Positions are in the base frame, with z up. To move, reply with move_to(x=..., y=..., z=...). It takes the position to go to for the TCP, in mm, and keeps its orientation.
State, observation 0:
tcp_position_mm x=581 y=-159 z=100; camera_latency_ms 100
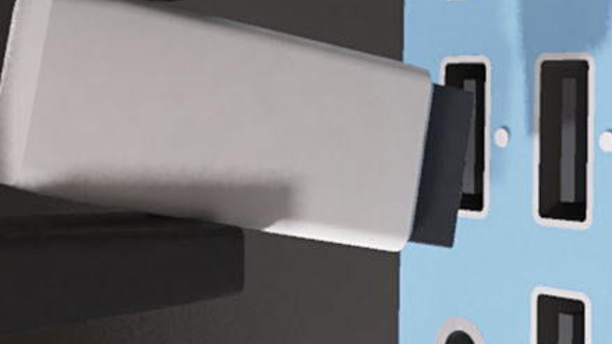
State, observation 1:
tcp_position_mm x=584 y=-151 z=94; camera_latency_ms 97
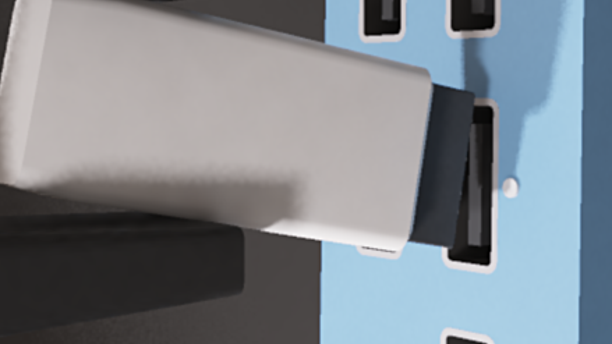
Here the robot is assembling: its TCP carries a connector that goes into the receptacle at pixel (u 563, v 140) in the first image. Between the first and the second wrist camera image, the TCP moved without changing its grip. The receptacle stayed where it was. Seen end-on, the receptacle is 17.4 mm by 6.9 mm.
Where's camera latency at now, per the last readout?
97 ms
